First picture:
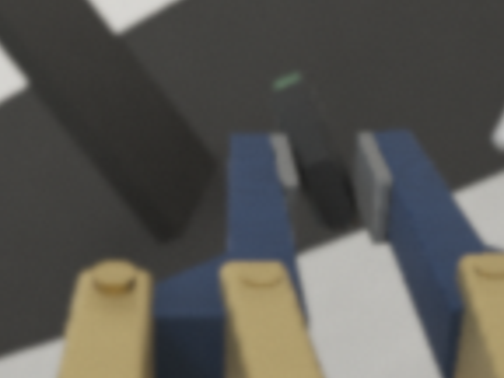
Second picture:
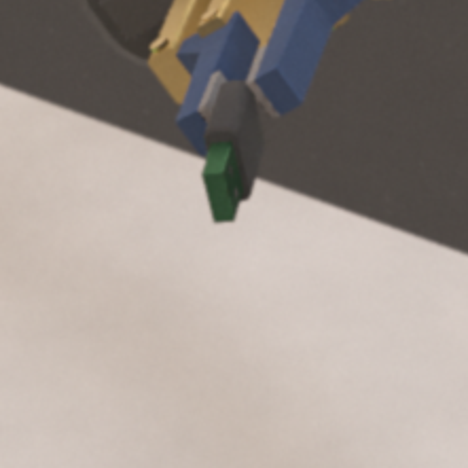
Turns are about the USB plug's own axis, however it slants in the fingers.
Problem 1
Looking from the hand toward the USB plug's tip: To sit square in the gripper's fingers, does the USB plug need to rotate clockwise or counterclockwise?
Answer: Clockwise
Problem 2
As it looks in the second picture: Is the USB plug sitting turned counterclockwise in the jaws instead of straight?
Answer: No
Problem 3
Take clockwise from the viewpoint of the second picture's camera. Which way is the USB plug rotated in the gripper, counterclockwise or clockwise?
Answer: Clockwise
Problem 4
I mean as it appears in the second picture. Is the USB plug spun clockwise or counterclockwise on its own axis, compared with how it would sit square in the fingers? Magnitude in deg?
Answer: Clockwise, 23.2 degrees
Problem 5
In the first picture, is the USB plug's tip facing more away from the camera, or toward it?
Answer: Away
